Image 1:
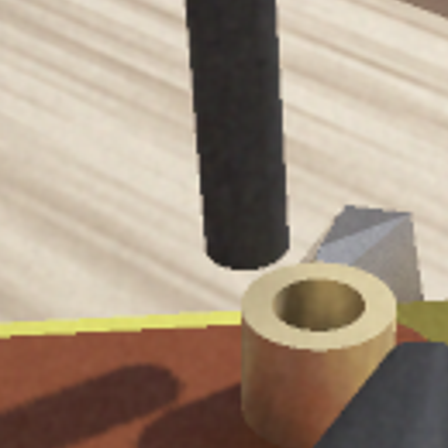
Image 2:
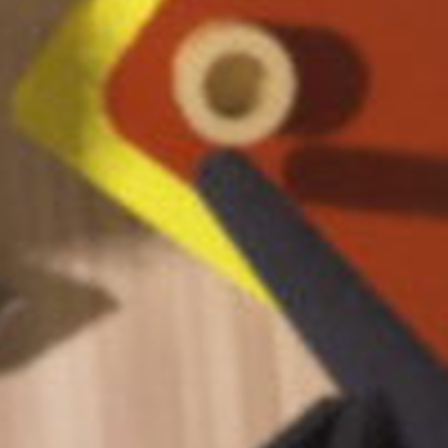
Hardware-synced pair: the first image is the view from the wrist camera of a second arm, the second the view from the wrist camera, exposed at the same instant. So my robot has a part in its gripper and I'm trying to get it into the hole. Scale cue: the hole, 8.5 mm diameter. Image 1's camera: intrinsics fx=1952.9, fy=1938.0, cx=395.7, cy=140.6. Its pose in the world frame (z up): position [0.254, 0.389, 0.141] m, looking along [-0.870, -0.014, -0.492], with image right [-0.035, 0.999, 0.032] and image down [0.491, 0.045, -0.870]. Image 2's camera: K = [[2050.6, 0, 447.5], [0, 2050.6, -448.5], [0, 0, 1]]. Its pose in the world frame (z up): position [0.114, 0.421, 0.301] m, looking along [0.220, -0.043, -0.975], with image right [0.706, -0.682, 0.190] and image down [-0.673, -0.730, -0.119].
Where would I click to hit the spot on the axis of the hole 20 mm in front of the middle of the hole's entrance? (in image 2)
(251, 109)

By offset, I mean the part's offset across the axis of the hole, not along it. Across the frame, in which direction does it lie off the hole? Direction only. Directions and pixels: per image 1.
left

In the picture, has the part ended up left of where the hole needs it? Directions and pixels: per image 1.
Yes

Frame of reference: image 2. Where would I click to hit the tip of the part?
(226, 180)

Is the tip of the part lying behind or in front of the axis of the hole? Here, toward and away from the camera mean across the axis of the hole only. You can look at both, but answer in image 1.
Behind

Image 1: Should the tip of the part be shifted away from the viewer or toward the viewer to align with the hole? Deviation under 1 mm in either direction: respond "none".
Toward

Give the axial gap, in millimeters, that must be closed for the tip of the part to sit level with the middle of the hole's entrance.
0.4 mm

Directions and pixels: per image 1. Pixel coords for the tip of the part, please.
(247, 246)

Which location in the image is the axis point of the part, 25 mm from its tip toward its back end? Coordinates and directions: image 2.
(259, 220)

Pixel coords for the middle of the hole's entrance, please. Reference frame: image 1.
(318, 304)

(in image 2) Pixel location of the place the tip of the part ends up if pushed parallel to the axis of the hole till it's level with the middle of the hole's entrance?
(225, 179)

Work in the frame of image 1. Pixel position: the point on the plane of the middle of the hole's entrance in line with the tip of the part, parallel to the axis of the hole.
(247, 249)

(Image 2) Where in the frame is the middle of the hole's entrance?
(236, 85)

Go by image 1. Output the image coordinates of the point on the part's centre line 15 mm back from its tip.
(238, 110)

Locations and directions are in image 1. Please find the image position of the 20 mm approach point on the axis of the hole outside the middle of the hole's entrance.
(321, 112)

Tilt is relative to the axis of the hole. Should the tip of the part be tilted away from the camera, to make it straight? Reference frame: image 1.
No

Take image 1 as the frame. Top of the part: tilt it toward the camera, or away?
Away

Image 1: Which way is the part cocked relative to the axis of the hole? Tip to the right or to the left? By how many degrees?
3° right

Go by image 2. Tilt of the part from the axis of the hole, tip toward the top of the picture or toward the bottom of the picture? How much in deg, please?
0°

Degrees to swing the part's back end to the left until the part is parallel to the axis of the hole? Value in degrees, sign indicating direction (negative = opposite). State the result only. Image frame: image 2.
4

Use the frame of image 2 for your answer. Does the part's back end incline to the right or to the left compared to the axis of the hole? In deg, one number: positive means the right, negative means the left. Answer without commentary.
4
